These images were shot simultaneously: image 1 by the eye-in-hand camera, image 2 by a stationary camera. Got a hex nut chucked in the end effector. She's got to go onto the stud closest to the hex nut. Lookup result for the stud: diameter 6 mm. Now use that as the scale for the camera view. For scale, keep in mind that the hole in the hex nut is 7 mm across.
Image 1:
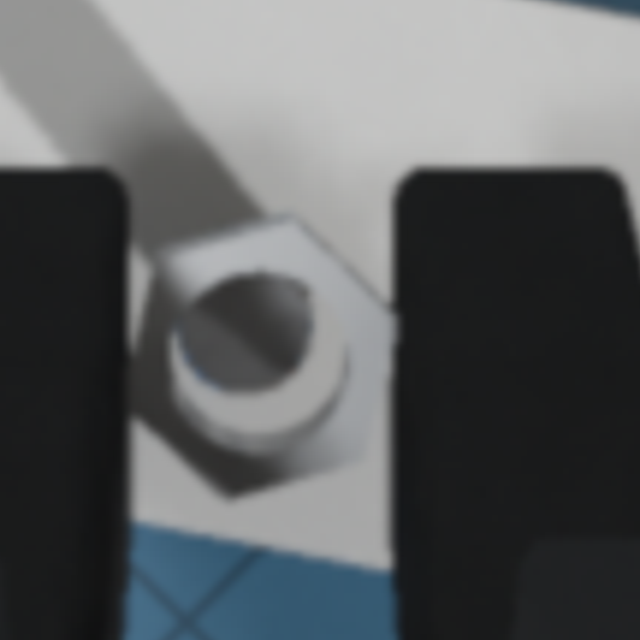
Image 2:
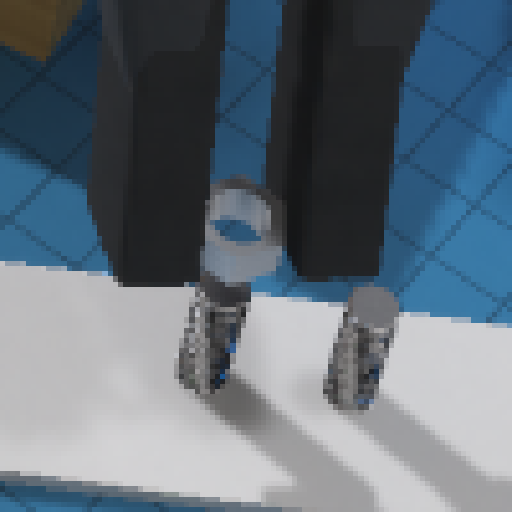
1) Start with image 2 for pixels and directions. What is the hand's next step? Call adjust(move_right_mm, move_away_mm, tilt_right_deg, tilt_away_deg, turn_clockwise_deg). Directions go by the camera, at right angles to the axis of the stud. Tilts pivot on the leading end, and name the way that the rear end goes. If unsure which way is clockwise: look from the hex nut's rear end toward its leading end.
adjust(0.5, 0.4, 0, 0, 0)
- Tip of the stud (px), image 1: [244, 327]
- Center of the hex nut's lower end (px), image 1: [258, 345]
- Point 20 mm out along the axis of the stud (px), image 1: [242, 392]
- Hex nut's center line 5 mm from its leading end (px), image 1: [258, 361]
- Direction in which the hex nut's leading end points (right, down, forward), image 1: [0.00, -0.01, 1.00]
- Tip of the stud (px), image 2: [224, 286]
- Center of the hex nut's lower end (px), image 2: [231, 244]
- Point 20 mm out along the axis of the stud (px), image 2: [256, 173]
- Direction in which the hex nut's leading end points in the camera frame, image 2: [-0.08, 0.73, 0.68]
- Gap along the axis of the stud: 8 mm
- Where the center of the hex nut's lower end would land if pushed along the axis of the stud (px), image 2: [219, 288]
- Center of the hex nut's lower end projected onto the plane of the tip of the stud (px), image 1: [258, 322]
